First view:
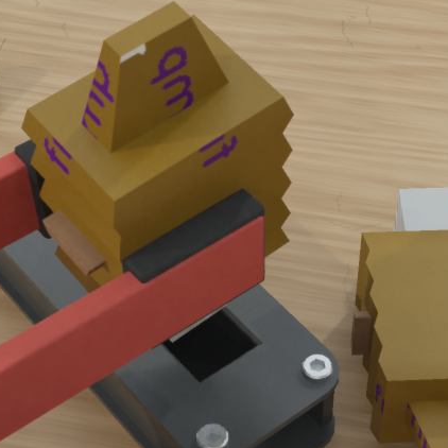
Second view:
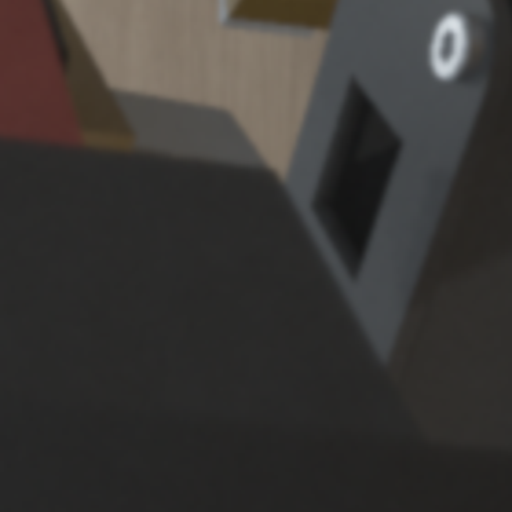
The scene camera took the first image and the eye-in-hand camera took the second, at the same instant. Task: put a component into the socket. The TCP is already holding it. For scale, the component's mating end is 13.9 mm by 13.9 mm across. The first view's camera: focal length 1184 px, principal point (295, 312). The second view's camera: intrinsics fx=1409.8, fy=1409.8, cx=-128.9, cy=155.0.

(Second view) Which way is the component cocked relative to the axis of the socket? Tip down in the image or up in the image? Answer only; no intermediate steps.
down
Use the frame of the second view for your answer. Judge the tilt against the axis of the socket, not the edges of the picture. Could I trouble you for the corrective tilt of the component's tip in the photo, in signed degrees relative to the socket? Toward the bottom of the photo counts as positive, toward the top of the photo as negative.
-3°
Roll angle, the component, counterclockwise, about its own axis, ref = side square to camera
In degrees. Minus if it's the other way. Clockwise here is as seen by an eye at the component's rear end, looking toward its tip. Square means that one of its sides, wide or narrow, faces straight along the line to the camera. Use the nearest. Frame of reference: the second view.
-25
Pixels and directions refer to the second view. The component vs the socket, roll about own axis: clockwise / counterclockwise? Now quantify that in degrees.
0°
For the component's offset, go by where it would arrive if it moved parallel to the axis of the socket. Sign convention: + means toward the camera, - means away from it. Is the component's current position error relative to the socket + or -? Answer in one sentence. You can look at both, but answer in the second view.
The error is +.
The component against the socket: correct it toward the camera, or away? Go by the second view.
away
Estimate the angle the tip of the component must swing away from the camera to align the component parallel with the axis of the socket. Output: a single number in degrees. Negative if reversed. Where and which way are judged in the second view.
-6
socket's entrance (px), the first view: (206, 338)
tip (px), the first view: (179, 302)
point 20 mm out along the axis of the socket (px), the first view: (202, 277)
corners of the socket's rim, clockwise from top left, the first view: (155, 334), (213, 298), (258, 342), (199, 380)
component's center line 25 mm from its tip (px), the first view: (170, 230)
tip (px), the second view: (230, 197)
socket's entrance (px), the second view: (353, 176)
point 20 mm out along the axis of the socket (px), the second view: (172, 155)
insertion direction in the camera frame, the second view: [0.99, 0.12, 0.06]
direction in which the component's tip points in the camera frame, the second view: [0.97, 0.17, 0.17]
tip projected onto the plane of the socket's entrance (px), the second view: (363, 213)
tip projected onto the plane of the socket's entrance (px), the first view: (183, 345)
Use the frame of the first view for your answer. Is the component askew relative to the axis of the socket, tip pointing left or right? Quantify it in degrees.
1° right
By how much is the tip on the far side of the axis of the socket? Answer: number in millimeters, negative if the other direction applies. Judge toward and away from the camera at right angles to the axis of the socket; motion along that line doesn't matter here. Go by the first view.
-1.3
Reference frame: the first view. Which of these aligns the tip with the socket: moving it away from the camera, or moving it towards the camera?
away
